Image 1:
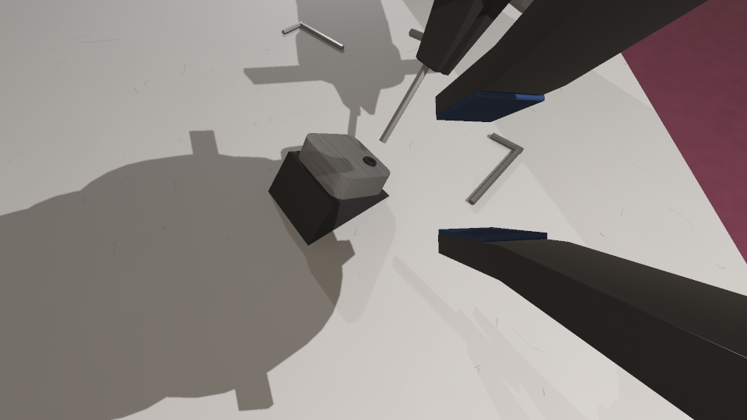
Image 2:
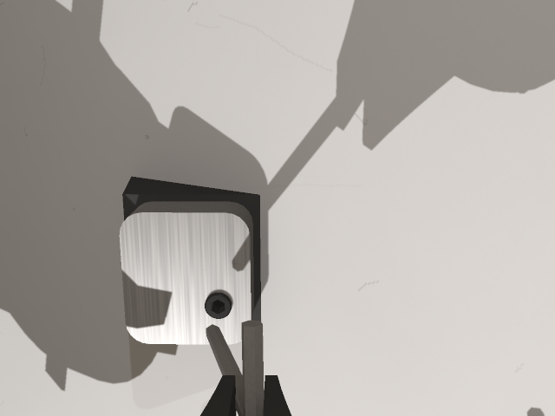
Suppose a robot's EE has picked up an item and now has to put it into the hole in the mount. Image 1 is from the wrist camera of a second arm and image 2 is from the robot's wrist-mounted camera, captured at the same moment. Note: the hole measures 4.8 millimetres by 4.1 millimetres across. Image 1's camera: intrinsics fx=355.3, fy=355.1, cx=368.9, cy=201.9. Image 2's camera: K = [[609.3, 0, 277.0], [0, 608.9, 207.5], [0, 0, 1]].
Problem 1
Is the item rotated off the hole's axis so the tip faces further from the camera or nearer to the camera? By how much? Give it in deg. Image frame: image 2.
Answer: 11 degrees further

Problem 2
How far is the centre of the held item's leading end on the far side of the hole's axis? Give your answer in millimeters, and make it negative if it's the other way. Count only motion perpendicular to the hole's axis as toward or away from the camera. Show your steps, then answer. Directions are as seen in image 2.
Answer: Image 2: tip at [212, 331], hole at [217, 307]
Image 1: tip at [382, 141], hole at [370, 160]
Let g be the gap along the axis, d the offset away from image 2's camera, and s the offset to the right in image 2
s ≈ 0.5 mm
In image 2 it looks 6.7 mm out along the axis: 0.41 g + 0.91 d = 6.7
In image 1 it looks 11.6 mm out along the axis: 0.91 g - 0.34 d + 0.25 s = 11.6
Solving: g = 13.1 mm, d = 1.4 mm
Answer: 1.4

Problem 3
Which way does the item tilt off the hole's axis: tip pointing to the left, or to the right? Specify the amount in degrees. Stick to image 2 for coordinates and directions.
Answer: 13 degrees left

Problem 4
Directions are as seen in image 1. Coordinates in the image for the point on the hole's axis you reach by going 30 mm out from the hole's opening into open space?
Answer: [394, 112]

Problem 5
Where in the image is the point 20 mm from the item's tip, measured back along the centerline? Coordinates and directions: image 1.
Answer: [401, 108]

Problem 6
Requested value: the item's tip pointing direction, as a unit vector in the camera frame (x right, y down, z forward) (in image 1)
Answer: [-0.50, 0.83, 0.24]

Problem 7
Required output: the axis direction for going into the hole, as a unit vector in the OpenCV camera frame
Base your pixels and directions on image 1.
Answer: [-0.41, 0.76, 0.51]

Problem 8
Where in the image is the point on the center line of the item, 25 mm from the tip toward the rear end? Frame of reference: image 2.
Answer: [227, 363]

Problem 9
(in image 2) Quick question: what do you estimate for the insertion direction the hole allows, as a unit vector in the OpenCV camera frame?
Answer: [0.02, -0.24, 0.97]

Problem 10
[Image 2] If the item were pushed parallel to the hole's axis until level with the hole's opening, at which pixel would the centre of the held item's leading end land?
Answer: [218, 311]

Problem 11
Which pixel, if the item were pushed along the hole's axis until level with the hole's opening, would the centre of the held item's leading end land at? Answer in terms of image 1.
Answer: [372, 161]
